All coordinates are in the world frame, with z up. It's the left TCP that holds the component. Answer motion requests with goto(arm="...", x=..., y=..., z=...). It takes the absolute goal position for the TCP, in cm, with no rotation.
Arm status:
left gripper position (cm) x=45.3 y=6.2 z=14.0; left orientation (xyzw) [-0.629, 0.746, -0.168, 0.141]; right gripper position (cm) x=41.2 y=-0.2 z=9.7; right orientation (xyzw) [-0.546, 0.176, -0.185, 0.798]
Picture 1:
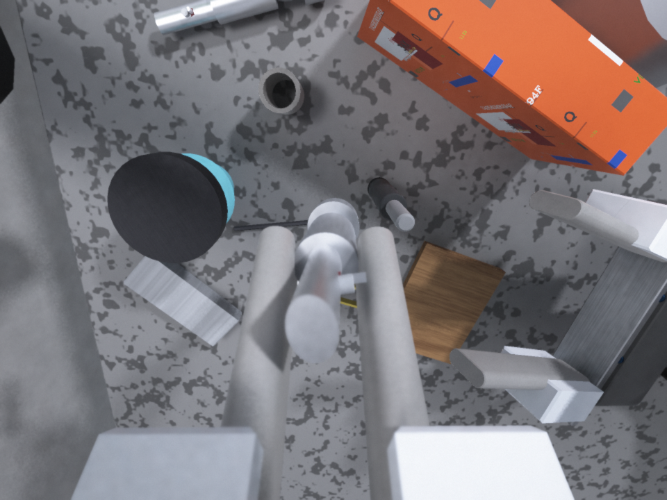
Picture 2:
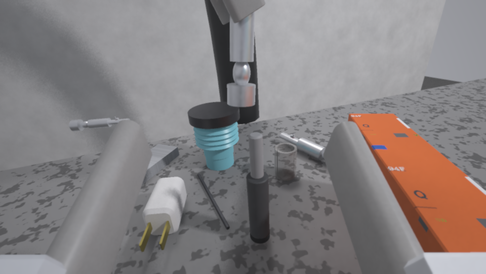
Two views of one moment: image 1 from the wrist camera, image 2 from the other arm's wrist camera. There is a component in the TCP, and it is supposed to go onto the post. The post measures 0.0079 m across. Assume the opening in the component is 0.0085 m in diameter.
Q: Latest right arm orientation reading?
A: [-0.546, 0.176, -0.185, 0.798]
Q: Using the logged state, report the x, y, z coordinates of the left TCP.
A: x=45.3 y=6.2 z=14.0
